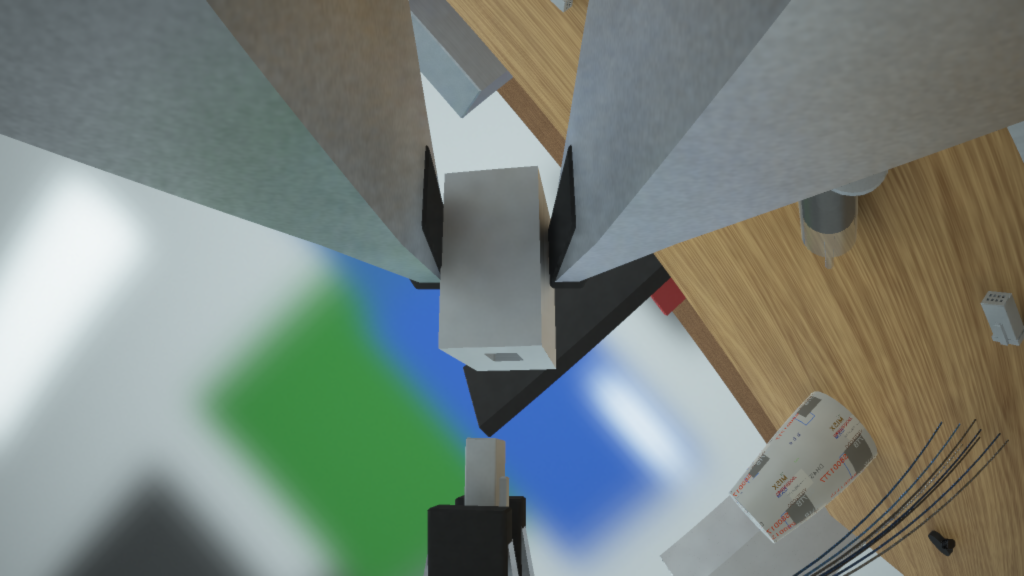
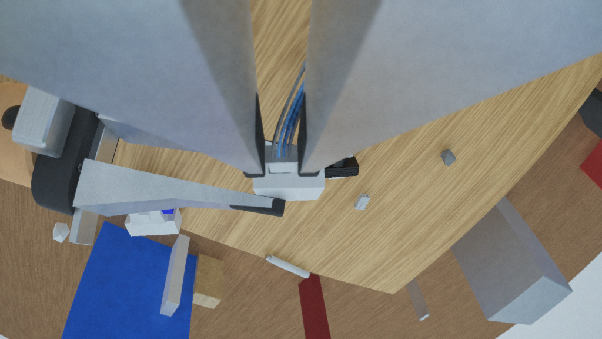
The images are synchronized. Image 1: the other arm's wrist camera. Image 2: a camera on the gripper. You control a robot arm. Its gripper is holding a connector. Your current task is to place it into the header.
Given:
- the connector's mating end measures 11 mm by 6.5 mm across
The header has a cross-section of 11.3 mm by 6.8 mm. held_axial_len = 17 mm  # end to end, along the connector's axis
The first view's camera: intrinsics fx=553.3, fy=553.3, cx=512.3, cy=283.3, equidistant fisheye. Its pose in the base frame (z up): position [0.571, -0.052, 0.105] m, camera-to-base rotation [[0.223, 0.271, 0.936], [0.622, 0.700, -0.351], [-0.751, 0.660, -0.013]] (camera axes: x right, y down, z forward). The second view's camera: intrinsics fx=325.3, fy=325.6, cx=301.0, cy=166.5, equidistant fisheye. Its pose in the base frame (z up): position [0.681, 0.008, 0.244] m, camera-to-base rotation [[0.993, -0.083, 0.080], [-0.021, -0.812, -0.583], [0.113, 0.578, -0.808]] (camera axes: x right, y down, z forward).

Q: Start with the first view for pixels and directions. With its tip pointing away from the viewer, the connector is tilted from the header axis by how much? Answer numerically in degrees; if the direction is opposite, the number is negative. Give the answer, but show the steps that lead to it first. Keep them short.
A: If it were straight, the connector would be seen about 90° from end-on
It's seen about 87° from end-on
Its back end leans 90 - 87 = 3° toward the viewer, so its tip points away from the viewer
Final answer: 3
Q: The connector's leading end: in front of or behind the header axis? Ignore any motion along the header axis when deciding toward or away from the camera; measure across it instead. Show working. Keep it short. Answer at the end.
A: The first view: tip at x=486, y=439, header at x=504, y=357
The second view: tip at x=283, y=165, header at x=279, y=166
Let g be the gap along the axis, d the offset away from the first view's camera, and s the offset to the right in the first view
s ≈ -3.8 mm
In the first view it looks 17.3 mm out along the axis: 0.99 g + 0.15 d = 17.3
In the second view it looks 1.5 mm across the axis (right is positive): 0.98 d + 0.2 s = 1.5
Solving: g = 17.1 mm, d = 2.3 mm
Final answer: Behind
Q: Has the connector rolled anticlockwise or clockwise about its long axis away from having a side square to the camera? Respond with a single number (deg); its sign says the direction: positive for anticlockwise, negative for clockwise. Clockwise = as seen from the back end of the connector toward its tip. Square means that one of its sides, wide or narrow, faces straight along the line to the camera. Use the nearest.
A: 12
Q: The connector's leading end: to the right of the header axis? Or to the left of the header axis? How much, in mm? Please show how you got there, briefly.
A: Tip at x=486, y=439, header at x=504, y=357
Gap along the axis ≈ 17.2 mm
Pushed straight in, it lands at x=486, y=358
Its miss has a component of 18.0 px to the left
Scale that way ≈ 4.71 px/mm
Offset = 18.0 / 4.71 = 3.8 mm
Final answer: Left, 3.8 mm
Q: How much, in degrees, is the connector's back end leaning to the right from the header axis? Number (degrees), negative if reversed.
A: -1
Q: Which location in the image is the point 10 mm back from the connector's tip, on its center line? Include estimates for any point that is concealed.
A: x=485, y=486
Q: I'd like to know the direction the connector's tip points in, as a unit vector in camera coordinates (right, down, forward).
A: [0.02, -0.95, 0.32]
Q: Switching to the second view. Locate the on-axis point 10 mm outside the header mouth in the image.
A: x=279, y=160
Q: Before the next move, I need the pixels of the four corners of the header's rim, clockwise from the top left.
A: x=268, y=160, x=291, y=159, x=291, y=173, x=268, y=173
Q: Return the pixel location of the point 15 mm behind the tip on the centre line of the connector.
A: x=281, y=155
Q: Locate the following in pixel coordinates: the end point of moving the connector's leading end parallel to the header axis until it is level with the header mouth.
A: x=283, y=174
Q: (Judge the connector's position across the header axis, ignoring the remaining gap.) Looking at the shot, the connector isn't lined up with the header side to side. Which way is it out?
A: Right
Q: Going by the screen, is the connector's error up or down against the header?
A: The error is down on the screen.
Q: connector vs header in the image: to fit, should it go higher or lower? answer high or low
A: high
